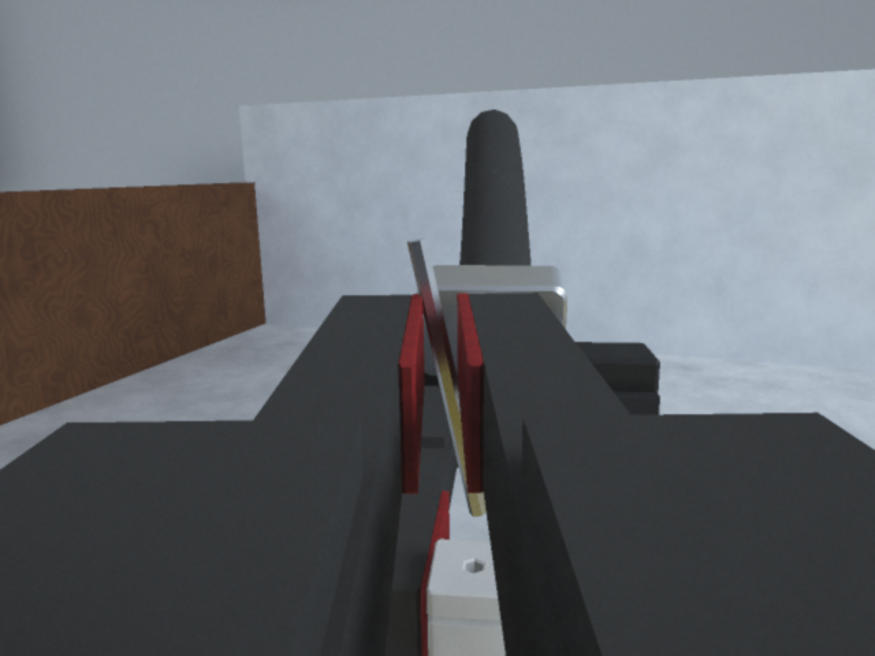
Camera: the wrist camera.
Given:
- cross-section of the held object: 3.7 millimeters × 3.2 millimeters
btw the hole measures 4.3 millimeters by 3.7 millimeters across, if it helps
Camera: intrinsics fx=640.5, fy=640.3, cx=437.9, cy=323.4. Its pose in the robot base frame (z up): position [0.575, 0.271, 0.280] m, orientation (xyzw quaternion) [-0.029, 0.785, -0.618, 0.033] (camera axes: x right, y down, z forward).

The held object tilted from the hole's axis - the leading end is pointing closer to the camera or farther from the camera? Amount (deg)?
Closer, 1°
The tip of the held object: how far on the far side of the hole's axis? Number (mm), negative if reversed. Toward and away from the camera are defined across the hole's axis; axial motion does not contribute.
0.9
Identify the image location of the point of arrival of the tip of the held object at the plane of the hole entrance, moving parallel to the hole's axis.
(478, 563)
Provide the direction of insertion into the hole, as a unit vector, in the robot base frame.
[0.00, -0.02, -1.00]
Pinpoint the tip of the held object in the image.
(478, 513)
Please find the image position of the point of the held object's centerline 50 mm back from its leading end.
(424, 274)
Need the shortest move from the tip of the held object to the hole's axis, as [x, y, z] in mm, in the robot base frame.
[0.9, 0.9, 0.0]
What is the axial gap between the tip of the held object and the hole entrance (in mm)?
11.6 mm
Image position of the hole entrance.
(474, 565)
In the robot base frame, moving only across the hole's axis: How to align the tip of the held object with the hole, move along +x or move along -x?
+x
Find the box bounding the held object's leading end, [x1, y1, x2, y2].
[470, 508, 487, 517]
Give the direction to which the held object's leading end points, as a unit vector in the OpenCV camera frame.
[0.21, 0.95, 0.23]
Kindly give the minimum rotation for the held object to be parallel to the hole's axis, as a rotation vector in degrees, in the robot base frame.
[0, -12, 0]
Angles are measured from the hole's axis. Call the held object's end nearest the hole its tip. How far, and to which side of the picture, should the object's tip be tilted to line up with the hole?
12° to the left
